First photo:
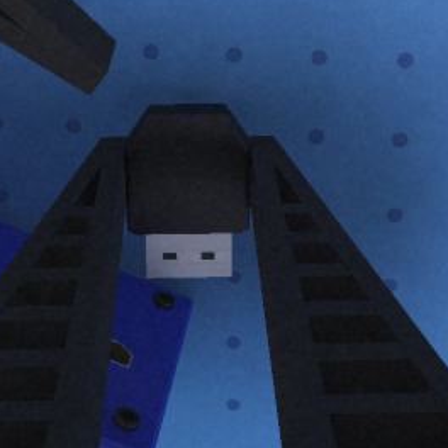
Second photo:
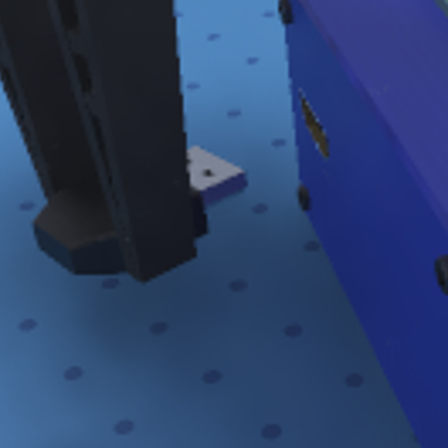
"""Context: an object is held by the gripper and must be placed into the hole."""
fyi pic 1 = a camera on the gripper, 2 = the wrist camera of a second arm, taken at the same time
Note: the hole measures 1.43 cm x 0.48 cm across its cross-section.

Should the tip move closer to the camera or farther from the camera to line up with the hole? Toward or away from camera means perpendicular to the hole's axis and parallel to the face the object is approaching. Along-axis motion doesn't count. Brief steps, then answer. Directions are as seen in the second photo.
The second photo: tip at (223, 170), hole at (314, 128)
The first photo: tip at (188, 271), hole at (89, 341)
Let g be the gap along the axis, d the offset away from the second photo's camera, and s the offset downward in the second photo
s ≈ 3.2 mm
In the second photo it looks 15.2 mm out along the axis: 0.98 g + 0.19 d = 15.2
In the first photo it looks 11.0 mm across the axis (right is positive): 0.84 d - 0.54 s = 11.0
Solving: g = 12.6 mm, d = 15.2 mm
Final answer: closer

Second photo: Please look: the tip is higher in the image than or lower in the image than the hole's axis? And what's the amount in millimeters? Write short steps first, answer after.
Tip at (223, 170), hole at (314, 128)
Gap along the axis ≈ 12.5 mm
Pushed straight in, it lands at (301, 152)
Its miss has a component of 21.2 px down in the image
Scale that way ≈ 6.6 px/mm
Offset = 21.2 / 6.6 = 3.2 mm
Final answer: lower, 3.2 mm

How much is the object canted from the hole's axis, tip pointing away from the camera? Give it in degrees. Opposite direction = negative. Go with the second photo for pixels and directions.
18

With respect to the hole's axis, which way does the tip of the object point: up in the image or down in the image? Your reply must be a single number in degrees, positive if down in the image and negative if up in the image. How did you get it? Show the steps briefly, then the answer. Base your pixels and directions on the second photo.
Tip at (223, 170)
20 mm back along its center line: (109, 222)
If it were straight, that would be at (94, 198)
The difference has a component of 25.4 px down in the image
At about 6.72 px/mm, that's 25.4 / 6.72 = 3.8 mm
Its tail end leans asin(3.8 / 20) = 11° that way, so its tip points up in the image
Final answer: -11

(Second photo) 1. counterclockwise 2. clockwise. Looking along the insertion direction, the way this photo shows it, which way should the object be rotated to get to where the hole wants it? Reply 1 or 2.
2

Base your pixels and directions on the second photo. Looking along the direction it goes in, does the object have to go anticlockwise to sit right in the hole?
No
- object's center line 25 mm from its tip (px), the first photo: (187, 134)
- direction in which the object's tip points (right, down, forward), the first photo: [-0.01, 0.93, 0.38]
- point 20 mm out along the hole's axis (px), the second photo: (179, 157)
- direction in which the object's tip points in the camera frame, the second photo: [0.77, -0.35, 0.53]
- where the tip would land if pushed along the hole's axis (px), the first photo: (163, 329)

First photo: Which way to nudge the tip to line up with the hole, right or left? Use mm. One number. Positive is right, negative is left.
-10.6
